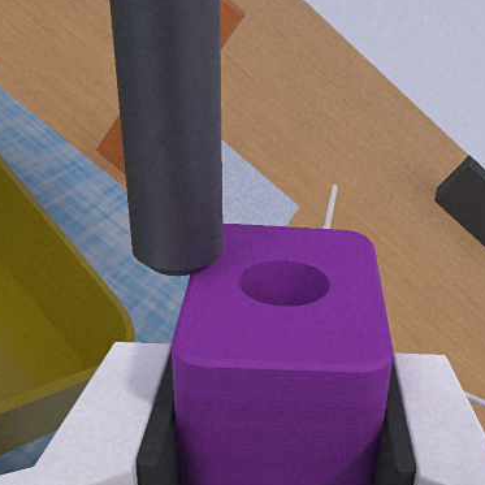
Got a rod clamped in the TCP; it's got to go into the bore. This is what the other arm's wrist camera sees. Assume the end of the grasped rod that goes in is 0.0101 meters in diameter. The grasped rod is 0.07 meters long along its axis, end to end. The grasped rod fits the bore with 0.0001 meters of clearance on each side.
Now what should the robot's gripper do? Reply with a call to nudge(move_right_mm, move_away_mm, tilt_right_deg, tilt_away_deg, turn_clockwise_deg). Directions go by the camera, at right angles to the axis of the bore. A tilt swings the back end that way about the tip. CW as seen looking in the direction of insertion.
nudge(11.9, -4.4, 0, 0, 0)
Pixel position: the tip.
[178, 261]
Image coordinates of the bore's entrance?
[284, 282]
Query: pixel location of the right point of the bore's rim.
[329, 282]
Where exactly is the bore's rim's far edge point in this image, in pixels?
[281, 260]
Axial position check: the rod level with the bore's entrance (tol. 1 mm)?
Yes
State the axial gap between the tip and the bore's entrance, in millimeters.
0.1 mm
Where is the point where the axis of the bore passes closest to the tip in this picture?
[284, 281]
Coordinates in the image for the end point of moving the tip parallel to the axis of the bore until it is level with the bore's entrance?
[178, 262]
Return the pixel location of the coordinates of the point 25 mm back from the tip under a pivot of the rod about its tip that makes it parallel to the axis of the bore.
[167, 32]
